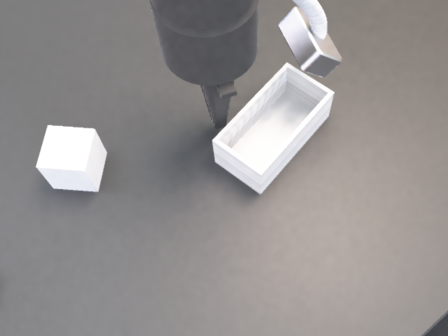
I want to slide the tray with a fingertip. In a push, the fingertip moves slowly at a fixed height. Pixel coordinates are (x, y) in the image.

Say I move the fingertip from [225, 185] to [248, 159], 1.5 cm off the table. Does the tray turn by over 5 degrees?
No.
